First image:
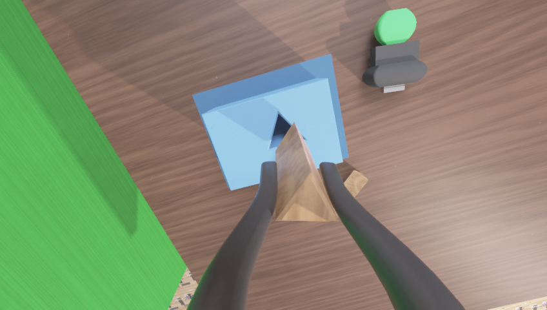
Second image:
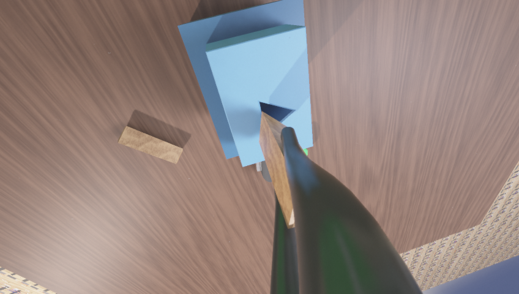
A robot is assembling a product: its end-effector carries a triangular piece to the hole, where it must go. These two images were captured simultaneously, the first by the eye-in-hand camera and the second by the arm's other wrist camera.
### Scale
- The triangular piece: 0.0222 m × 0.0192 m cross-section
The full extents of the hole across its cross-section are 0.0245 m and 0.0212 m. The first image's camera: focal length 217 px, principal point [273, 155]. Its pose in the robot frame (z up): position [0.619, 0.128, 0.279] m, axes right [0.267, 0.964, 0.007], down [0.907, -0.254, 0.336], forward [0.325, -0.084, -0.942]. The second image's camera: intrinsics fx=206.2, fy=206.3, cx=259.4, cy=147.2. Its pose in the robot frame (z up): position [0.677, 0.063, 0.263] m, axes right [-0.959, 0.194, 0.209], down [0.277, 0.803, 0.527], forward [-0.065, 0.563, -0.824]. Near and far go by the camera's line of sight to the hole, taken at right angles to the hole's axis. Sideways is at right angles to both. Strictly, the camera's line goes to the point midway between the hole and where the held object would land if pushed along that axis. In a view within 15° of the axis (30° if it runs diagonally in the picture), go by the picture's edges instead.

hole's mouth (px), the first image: [284, 134]
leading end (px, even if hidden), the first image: [293, 140]
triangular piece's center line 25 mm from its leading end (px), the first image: [296, 155]
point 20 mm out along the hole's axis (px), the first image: [285, 143]
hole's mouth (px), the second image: [273, 116]
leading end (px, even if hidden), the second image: [269, 126]
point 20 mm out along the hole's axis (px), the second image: [282, 129]
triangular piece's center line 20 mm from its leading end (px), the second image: [276, 141]
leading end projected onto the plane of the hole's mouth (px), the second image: [268, 124]
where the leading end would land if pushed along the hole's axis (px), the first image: [292, 139]
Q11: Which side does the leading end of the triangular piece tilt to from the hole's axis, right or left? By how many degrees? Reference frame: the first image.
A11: 1° right
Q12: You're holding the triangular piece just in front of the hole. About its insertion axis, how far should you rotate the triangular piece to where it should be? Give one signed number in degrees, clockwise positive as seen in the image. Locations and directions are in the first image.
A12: -17°
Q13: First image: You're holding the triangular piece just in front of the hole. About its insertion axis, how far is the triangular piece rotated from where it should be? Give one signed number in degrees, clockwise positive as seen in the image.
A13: +17°
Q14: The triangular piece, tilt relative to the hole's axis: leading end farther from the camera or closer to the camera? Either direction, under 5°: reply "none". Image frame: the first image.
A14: none
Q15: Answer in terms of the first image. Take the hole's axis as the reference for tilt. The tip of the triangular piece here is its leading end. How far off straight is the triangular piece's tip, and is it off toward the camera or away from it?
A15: 2°, toward the camera
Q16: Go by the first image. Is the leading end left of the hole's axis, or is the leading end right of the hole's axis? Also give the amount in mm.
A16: 4.6 mm right
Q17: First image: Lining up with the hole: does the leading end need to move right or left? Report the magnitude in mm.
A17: 4.6 mm left
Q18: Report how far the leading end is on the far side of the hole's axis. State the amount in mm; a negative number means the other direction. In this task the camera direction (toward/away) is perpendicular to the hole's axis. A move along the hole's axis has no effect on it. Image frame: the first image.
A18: +4.4
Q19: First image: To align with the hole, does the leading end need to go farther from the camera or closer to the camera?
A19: closer
